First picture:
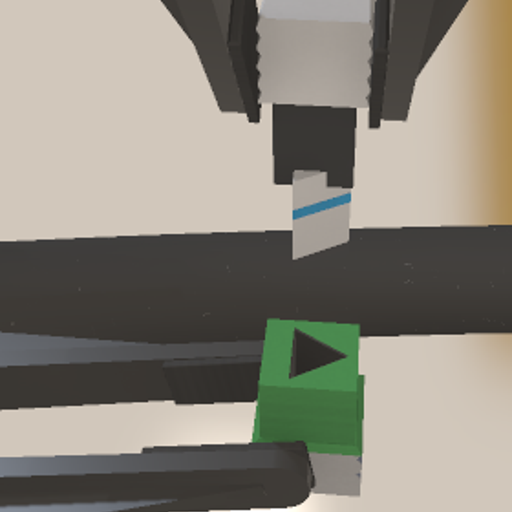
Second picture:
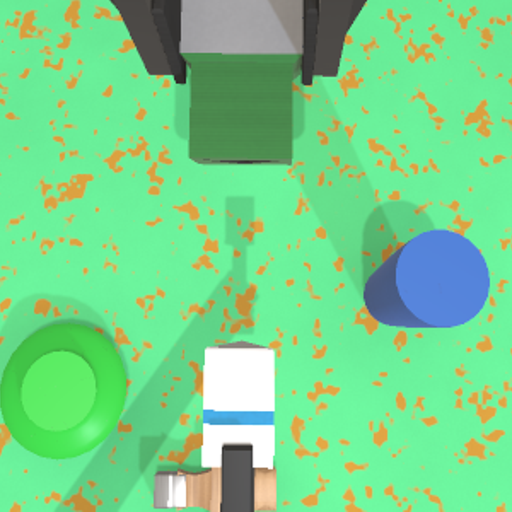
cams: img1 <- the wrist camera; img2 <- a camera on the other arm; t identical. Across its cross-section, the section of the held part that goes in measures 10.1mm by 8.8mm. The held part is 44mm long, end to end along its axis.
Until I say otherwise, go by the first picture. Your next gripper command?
It's lined up and straight, so push it straight in.
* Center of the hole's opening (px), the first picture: (310, 353)
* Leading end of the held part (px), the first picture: (312, 240)
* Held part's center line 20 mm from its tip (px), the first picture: (314, 141)
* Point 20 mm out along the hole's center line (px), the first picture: (312, 271)
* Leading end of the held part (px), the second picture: (240, 345)
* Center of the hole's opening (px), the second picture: (242, 161)
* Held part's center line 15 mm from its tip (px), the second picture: (238, 453)
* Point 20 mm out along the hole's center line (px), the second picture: (241, 295)
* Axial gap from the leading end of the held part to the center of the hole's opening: 27 mm
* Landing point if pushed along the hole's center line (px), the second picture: (242, 161)
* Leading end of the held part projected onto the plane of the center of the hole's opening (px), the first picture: (310, 353)
